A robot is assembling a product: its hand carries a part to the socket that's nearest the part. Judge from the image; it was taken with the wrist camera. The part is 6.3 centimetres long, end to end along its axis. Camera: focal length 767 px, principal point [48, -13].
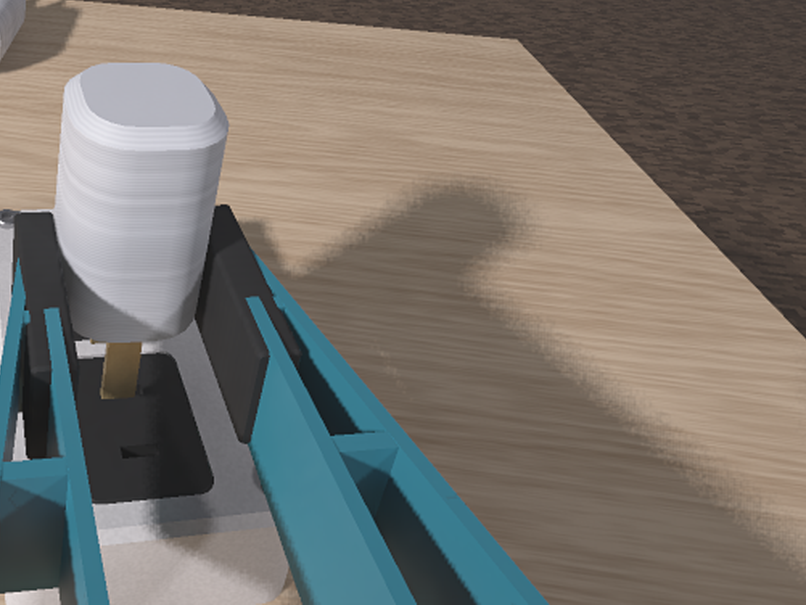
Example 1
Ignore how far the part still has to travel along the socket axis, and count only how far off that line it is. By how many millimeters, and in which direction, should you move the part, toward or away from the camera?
5 mm toward the camera
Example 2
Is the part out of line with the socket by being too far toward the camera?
No
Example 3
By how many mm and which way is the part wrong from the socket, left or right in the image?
5 mm left
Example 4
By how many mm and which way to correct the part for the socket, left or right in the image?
5 mm right
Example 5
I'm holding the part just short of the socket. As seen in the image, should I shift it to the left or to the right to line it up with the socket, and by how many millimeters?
To the right, 5 mm
